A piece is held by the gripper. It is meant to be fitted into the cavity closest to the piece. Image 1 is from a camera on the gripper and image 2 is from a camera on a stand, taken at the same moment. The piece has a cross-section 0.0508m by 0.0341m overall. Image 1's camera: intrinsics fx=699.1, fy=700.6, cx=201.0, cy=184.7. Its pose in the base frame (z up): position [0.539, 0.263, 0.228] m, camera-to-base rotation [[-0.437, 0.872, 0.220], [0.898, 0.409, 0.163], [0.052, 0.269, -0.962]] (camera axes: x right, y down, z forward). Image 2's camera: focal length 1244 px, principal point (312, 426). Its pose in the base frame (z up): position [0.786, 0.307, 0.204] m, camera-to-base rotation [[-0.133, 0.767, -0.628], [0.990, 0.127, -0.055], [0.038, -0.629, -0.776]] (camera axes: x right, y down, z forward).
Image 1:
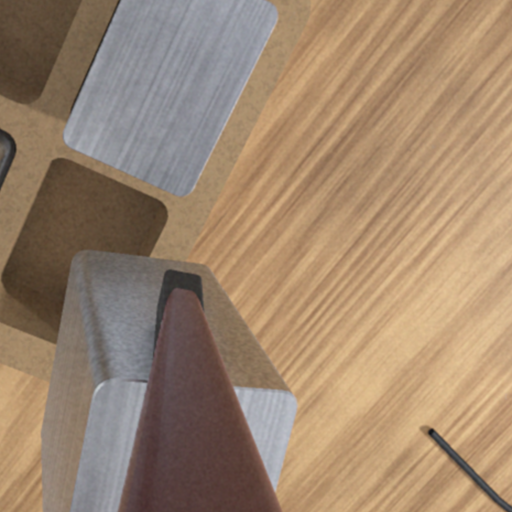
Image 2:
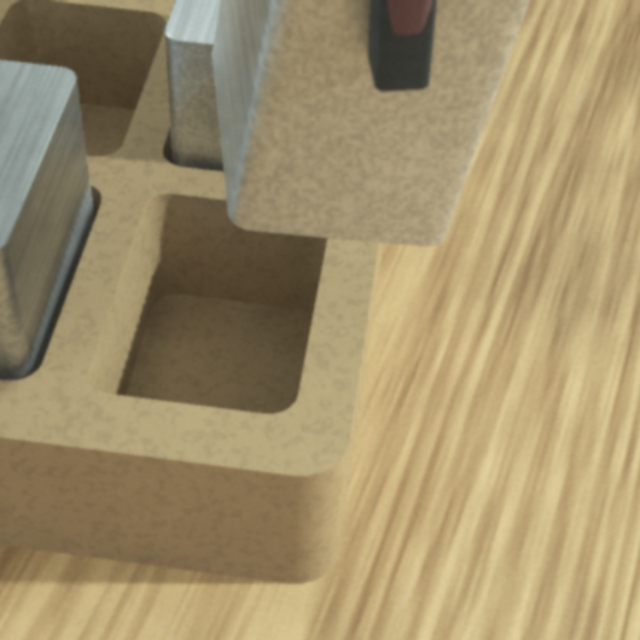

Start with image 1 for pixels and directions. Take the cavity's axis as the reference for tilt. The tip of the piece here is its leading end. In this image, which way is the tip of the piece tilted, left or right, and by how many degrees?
Left, 10 degrees
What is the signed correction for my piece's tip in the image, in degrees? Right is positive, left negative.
10°
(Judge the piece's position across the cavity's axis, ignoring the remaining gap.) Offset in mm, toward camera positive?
-4.8 mm
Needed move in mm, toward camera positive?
4.8 mm
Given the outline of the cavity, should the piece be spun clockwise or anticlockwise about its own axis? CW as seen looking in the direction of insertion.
Clockwise
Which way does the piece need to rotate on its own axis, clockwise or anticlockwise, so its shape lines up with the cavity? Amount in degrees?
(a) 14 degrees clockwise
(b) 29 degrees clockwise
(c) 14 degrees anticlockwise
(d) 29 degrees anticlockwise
a
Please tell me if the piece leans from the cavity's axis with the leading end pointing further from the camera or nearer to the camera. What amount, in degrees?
Further, 3 degrees
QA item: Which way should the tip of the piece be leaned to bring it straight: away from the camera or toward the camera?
The tip should be leaned 3° toward the camera.
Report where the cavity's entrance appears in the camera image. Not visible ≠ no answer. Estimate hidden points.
(75, 261)
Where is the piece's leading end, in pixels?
(126, 354)
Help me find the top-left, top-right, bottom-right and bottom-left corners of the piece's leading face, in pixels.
(74, 247), (214, 264), (173, 449), (38, 443)
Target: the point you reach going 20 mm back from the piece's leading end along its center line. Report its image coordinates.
(138, 398)
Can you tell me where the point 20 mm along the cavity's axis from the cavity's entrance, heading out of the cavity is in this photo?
(66, 289)
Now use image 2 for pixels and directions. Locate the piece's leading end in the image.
(321, 141)
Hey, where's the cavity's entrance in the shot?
(215, 295)
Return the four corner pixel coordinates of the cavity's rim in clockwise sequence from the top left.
(148, 190), (332, 212), (294, 417), (82, 390)
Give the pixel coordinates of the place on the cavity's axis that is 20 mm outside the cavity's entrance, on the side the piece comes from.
(213, 215)
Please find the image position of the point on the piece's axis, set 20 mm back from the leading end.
(348, 32)
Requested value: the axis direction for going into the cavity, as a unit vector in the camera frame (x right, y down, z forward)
[-0.04, 0.63, 0.78]
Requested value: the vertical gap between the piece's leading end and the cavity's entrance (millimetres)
39.5 mm
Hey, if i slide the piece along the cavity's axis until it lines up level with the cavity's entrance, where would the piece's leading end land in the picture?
(312, 309)
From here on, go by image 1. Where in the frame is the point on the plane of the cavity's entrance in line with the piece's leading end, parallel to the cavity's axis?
(133, 287)
